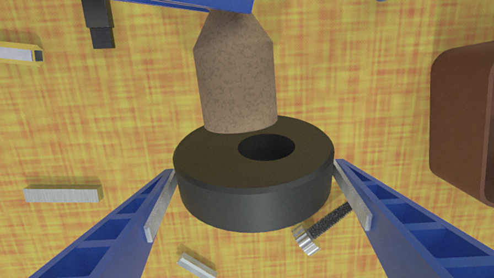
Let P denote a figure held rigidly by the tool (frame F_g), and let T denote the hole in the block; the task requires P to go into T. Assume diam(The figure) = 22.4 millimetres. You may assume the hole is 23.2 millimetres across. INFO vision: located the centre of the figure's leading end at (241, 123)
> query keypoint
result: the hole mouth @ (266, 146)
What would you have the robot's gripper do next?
Tilt the figure's rear end 8.9° to the near side, pivoting on its leading end. Move the figure 8 mm right and 19 mm to the far side. Then push it straight in.

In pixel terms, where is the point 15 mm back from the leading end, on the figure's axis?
(235, 72)

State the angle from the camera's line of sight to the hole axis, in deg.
61.8

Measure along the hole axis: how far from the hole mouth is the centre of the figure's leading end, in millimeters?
19 mm

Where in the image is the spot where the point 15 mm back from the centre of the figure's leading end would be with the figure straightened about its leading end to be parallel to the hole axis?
(237, 74)

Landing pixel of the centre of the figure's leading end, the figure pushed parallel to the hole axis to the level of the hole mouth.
(245, 174)
